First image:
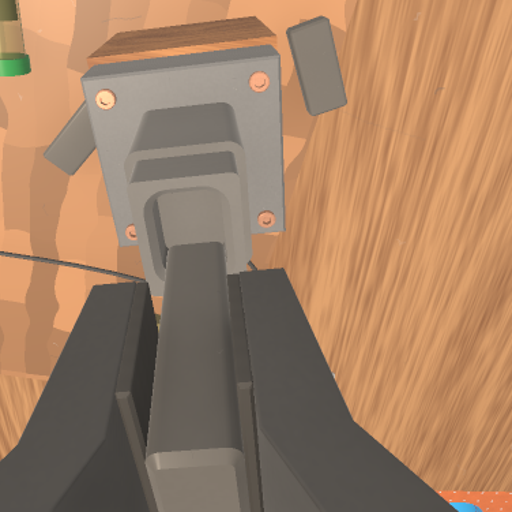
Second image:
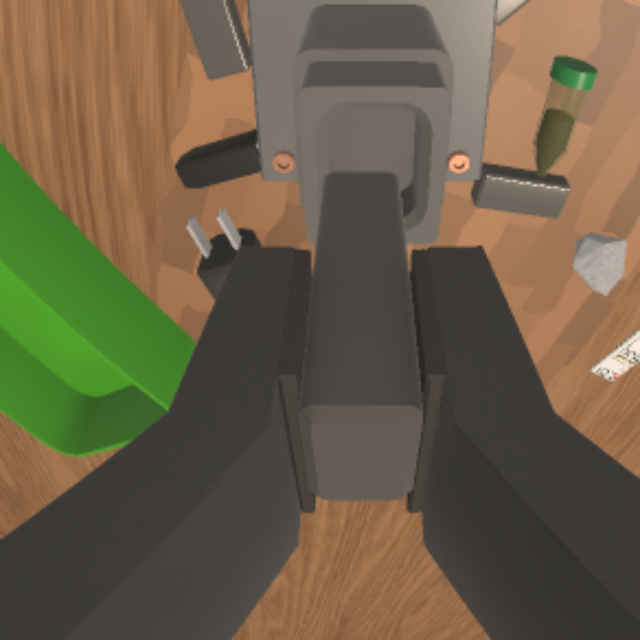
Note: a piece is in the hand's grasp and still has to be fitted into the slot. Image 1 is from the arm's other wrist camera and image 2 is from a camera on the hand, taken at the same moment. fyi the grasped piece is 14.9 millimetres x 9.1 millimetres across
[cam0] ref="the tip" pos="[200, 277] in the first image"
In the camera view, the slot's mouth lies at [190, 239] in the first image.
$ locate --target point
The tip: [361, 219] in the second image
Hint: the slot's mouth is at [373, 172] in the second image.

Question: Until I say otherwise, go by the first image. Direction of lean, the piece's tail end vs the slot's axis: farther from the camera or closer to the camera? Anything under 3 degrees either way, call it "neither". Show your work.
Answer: Tip at [200, 277]
30 mm back along its center line: [201, 462]
If it were straight, that would be at [201, 462]
The difference has a component of 0.0 px closer to the camera
At about 5.85 px/mm, that's 0.0 / 5.85 = 0.0 mm
Its tail end leans asin(0.0 / 30) = 0° that way
=> neither
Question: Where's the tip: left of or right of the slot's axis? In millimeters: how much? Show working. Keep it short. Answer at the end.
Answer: Tip at [200, 277], slot at [190, 239]
Gap along the axis ≈ 11.6 mm
Pushed straight in, it lands at [200, 238]
Its miss has a component of 9.4 px right
Scale that way ≈ 5.28 px/mm
Offset = 9.4 / 5.28 = 1.8 mm
=> right, 1.8 mm
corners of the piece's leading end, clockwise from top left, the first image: [173, 247], [218, 242], [225, 305], [183, 309]
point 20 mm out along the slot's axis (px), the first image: [188, 314]
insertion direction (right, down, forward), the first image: [0.00, -0.45, 0.89]
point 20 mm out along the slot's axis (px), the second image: [377, 263]
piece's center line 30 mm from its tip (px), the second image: [361, 423]
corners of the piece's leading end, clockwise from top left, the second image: [330, 174], [391, 174], [389, 259], [333, 259]
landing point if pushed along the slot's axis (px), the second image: [361, 171]
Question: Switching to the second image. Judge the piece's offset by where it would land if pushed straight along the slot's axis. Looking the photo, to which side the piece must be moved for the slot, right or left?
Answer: Right
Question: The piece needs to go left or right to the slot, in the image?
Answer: Right
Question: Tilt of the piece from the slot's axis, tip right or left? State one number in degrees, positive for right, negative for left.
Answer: 0
